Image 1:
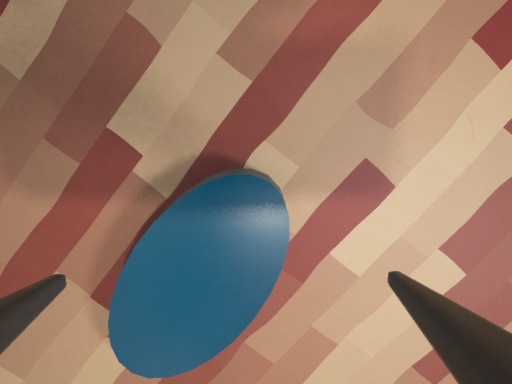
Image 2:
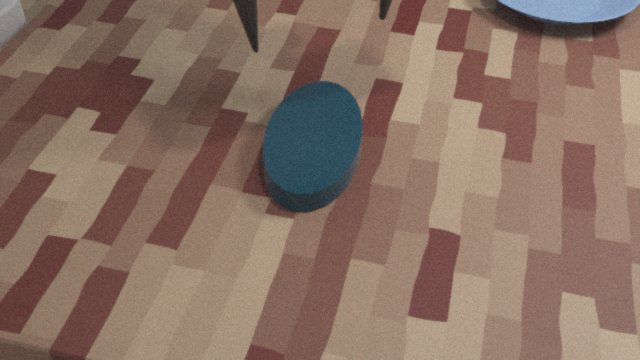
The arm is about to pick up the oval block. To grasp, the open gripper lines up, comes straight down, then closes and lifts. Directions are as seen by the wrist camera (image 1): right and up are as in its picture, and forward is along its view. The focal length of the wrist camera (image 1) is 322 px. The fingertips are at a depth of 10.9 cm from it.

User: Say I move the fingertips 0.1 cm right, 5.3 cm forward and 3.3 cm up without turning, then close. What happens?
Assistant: The fingers miss it, and close on air.

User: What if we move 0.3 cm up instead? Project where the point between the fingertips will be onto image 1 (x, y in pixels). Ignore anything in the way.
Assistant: (226, 270)

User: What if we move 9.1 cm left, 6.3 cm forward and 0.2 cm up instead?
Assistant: (67, 243)

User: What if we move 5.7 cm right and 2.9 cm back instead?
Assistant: (447, 310)
